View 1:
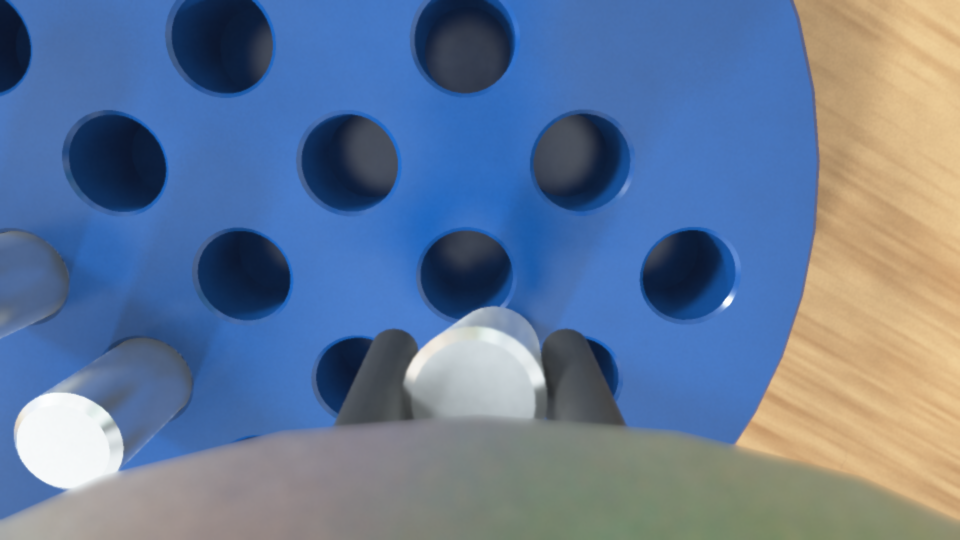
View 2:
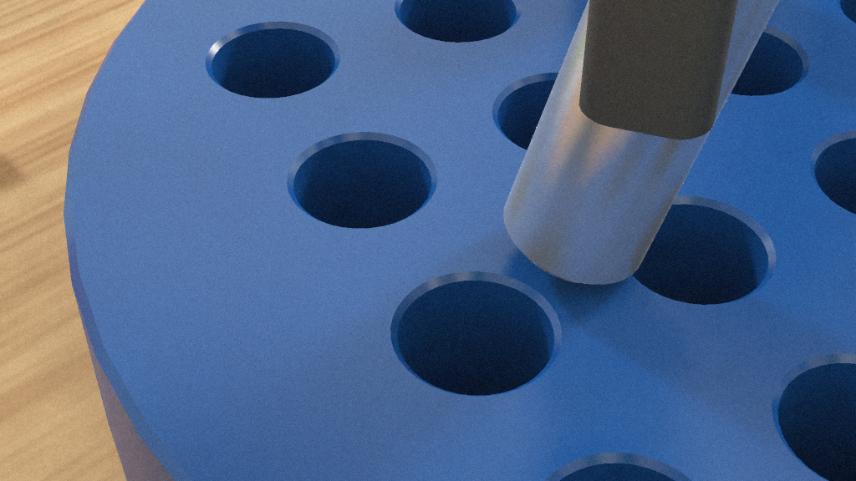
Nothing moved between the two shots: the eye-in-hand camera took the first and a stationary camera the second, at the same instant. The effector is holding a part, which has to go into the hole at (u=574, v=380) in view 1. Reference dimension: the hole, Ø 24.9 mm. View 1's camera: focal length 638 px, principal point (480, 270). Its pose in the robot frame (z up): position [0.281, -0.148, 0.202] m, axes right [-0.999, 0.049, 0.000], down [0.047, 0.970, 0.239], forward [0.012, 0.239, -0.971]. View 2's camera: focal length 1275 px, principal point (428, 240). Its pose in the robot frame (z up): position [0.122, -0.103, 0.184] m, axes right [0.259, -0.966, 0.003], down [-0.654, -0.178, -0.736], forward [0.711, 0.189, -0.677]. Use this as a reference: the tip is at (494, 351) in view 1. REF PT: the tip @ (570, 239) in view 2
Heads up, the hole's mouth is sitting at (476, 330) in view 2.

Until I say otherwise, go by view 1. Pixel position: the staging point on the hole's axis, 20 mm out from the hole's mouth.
(586, 413)
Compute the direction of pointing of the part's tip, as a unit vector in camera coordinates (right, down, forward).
[0.07, 0.00, 1.00]
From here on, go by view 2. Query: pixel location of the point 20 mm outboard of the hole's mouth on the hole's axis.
(479, 237)
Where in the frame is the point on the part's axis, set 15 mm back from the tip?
(601, 172)
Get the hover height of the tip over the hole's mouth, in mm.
2.8
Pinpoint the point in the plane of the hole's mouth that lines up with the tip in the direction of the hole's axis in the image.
(568, 251)
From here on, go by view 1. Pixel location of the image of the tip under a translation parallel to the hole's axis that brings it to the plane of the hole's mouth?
(494, 347)
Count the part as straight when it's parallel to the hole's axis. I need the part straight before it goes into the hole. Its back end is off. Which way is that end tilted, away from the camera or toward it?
Toward the camera.
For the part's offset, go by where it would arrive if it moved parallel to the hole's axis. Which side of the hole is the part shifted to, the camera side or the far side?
The camera side, 14.4 mm.
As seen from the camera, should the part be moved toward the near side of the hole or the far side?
far
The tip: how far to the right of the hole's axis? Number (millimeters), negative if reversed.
-19.7
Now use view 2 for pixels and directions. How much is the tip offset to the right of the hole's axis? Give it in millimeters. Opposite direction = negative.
14.0
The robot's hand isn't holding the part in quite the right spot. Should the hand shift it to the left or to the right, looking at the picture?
It should shift it to the left.
